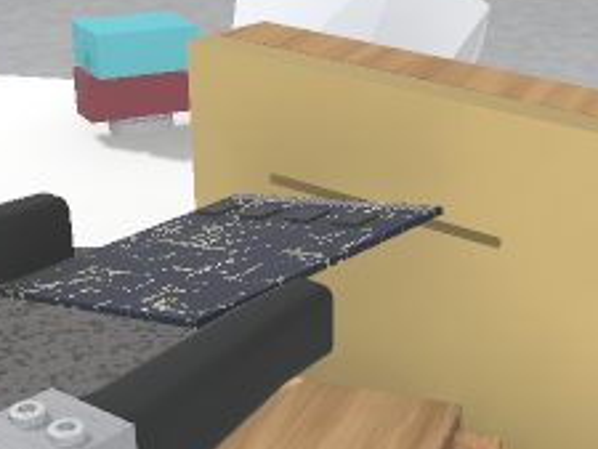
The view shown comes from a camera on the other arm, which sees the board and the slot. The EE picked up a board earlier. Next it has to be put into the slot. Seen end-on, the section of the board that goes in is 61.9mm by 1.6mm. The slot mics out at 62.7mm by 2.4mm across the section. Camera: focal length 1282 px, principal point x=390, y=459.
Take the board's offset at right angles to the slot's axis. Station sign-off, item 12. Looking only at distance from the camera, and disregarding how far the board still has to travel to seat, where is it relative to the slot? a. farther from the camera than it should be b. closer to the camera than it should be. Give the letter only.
a

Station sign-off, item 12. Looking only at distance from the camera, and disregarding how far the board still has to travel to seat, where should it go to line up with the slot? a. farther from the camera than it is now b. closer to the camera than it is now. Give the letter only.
b

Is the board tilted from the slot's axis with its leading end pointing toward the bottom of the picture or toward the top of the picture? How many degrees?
0°

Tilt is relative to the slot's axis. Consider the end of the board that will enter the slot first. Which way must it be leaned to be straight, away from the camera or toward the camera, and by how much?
Away from the camera, 4°

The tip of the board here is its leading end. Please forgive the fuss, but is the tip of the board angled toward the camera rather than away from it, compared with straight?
Yes

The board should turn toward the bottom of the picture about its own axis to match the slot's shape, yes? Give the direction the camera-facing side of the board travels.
Yes

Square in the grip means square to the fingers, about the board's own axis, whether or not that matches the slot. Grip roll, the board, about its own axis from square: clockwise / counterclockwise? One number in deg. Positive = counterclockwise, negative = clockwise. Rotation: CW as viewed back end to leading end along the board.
12

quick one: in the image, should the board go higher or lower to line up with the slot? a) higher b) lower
b

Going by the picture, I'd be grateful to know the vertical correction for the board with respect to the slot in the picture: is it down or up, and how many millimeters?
Down, 4.9 mm

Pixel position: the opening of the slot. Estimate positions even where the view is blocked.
x=378, y=208

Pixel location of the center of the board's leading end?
x=333, y=202

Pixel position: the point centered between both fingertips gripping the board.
x=176, y=268

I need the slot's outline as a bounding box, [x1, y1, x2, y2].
[270, 172, 499, 249]

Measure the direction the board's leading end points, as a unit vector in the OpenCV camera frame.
[0.65, -0.41, 0.64]

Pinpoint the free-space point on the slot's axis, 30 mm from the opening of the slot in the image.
x=287, y=247

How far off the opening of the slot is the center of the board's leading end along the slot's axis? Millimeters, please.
3.7 mm

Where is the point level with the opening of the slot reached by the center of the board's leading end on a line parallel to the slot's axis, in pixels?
x=344, y=198

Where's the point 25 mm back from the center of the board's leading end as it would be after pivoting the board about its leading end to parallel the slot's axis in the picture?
x=257, y=234
